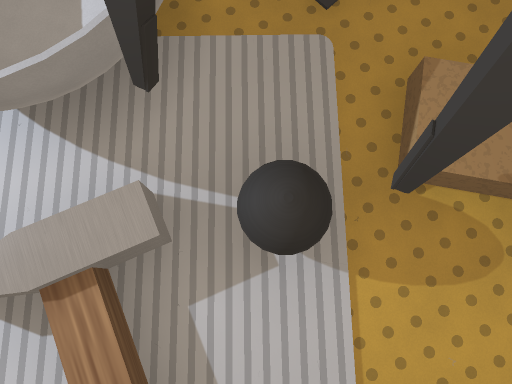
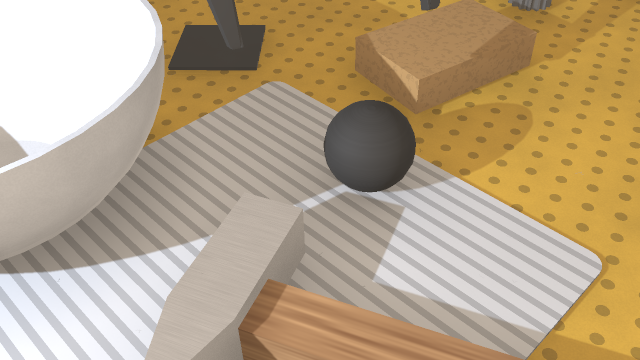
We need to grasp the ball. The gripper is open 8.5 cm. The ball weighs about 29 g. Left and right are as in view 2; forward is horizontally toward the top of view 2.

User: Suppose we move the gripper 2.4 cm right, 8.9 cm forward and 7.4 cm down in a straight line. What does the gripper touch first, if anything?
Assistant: The box
